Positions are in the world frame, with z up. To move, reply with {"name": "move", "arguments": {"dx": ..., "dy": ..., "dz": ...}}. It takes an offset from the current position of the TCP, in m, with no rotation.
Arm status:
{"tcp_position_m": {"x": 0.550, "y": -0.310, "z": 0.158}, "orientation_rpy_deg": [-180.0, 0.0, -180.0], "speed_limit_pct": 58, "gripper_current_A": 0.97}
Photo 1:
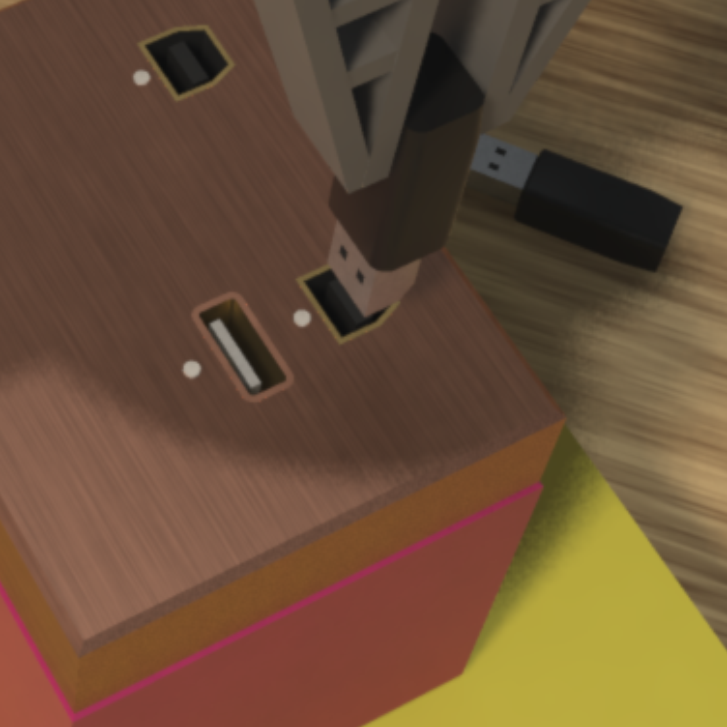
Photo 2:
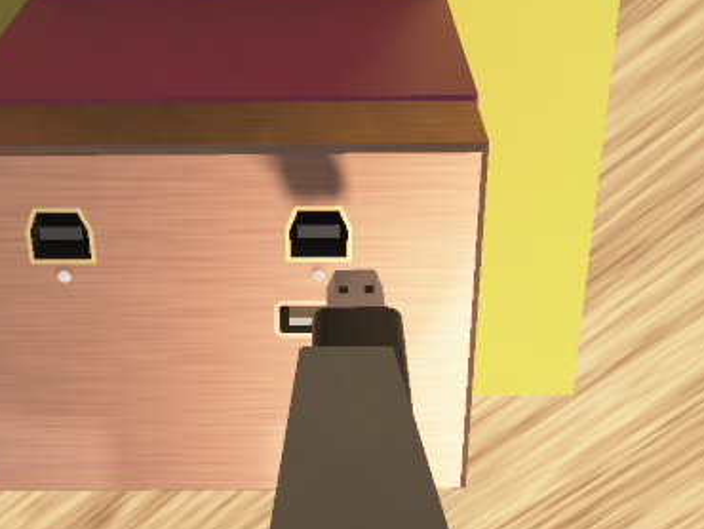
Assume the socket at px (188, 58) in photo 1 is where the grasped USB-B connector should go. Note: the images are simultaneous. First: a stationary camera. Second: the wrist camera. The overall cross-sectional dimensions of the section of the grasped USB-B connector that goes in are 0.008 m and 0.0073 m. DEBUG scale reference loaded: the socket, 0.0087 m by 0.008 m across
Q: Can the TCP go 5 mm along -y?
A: {"name": "move", "arguments": {"dx": 0.000, "dy": -0.005, "dz": 0.000}}
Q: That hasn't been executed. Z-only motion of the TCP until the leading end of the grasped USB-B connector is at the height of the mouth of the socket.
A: {"name": "move", "arguments": {"dx": 0.000, "dy": 0.000, "dz": -0.013}}
